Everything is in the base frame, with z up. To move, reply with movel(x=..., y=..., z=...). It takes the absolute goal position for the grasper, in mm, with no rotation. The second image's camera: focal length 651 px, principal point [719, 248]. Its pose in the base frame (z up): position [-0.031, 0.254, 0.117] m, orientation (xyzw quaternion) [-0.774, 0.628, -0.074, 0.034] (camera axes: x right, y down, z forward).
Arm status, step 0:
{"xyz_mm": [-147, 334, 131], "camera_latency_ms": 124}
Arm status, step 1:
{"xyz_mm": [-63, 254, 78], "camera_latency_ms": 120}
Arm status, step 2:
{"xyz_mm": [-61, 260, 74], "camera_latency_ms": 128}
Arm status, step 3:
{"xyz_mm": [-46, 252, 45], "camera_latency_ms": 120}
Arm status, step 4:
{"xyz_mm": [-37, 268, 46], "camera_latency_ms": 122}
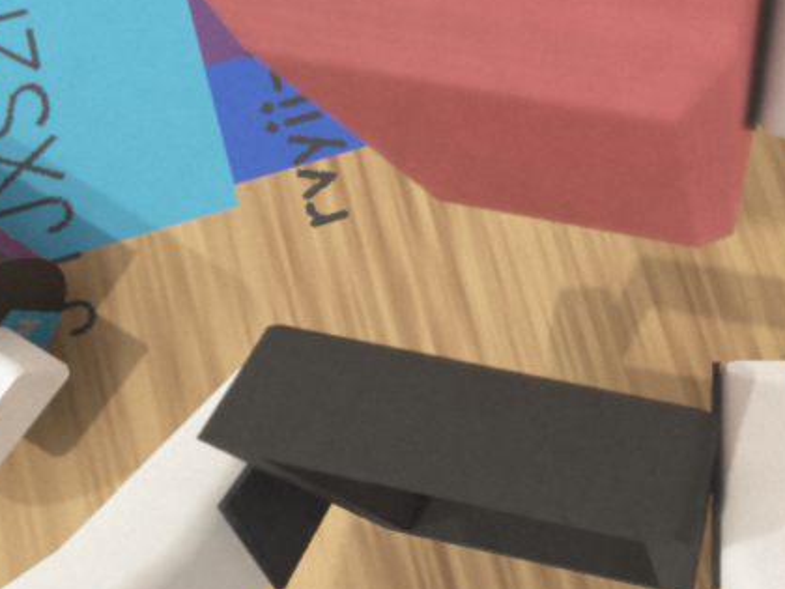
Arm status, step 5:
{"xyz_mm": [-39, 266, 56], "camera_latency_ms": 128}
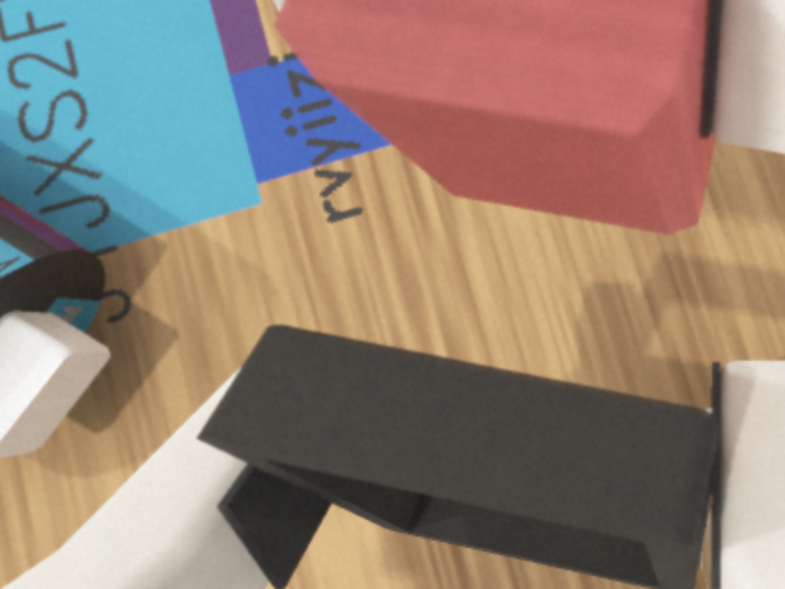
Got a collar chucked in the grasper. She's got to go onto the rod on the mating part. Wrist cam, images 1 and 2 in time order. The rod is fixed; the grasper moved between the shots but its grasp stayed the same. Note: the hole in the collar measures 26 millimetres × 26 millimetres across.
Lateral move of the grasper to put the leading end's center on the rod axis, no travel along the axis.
movel(x=-37, y=268, z=73)
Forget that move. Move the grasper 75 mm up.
movel(x=-39, y=266, z=131)
